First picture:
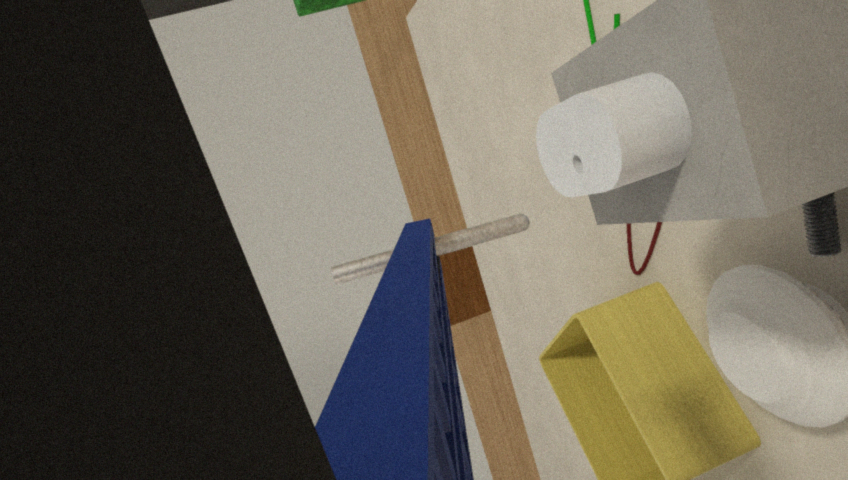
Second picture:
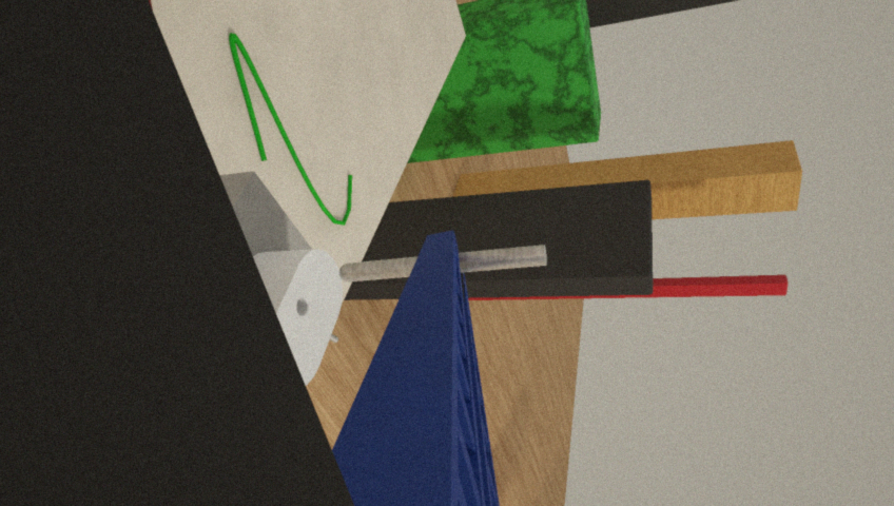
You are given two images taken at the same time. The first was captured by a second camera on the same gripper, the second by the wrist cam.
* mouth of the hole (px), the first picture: (577, 164)
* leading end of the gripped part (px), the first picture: (529, 220)
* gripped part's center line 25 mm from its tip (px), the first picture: (438, 246)
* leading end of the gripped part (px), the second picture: (340, 273)
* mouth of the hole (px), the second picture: (302, 306)
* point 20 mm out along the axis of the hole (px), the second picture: (365, 305)
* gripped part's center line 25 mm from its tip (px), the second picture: (431, 265)
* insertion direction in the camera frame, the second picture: [-0.93, 0.05, 0.37]
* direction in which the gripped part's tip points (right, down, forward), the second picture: [-0.96, 0.09, 0.27]
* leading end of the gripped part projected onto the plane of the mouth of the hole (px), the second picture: (289, 275)
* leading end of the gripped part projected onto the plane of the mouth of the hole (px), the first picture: (581, 201)
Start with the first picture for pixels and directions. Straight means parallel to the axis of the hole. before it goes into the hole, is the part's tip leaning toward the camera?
yes
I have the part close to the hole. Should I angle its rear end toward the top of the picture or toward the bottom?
Bottom
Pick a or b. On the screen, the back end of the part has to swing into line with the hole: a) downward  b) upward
a
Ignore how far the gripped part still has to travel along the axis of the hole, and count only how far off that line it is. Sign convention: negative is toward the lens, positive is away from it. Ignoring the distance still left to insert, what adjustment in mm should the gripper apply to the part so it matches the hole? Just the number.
-4.0
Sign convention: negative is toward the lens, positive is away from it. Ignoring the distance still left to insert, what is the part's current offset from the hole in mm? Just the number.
4.0
